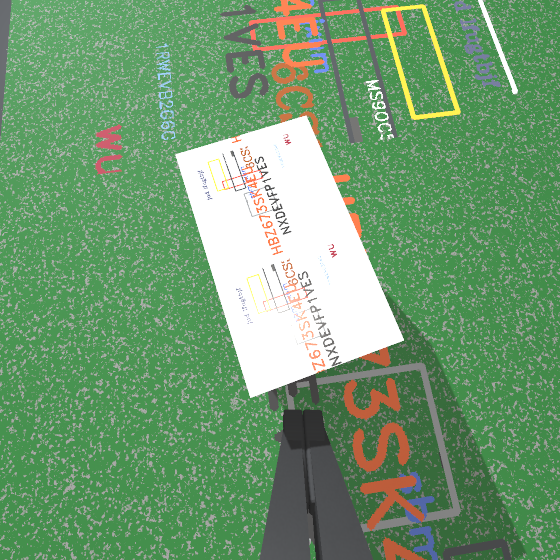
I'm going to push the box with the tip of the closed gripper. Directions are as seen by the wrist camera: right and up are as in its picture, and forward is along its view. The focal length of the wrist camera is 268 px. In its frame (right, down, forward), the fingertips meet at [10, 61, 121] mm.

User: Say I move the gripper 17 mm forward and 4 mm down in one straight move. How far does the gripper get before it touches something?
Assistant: All the way

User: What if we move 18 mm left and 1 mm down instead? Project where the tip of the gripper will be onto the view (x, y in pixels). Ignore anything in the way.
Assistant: [263, 418]
